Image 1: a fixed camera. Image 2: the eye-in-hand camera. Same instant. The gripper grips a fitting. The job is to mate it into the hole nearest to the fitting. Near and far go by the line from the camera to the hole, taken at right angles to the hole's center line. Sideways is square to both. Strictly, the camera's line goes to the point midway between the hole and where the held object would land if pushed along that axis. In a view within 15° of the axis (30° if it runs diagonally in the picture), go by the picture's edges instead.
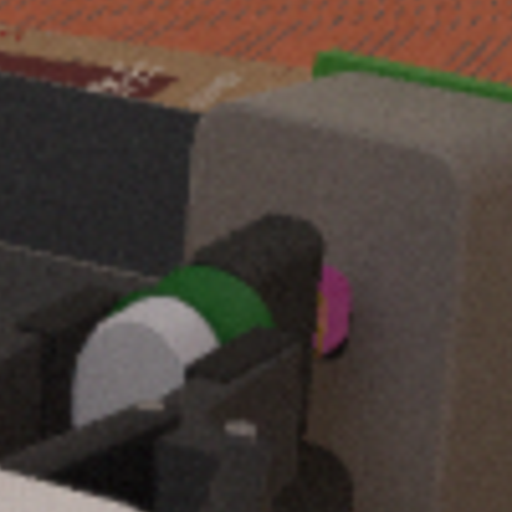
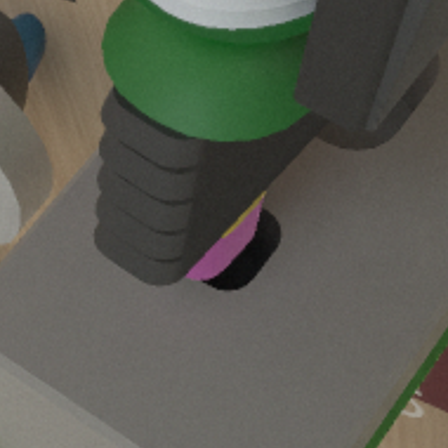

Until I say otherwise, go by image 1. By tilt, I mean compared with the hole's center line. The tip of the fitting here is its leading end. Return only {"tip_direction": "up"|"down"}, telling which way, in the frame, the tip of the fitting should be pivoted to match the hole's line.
{"tip_direction": "down"}

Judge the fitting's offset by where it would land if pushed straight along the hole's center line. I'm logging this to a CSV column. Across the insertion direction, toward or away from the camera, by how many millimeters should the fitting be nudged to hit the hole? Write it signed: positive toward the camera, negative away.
-4.0

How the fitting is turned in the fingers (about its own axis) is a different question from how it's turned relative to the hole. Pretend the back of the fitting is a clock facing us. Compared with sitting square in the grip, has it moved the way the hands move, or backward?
It has moved the way the hands move, 3°.

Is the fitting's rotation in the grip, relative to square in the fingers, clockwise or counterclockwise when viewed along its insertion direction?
Clockwise

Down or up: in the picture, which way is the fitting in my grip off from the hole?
up

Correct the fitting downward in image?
Yes

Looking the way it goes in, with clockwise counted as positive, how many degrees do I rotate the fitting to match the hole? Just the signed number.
-3

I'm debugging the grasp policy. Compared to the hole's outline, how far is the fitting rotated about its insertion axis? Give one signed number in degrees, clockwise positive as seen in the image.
3°
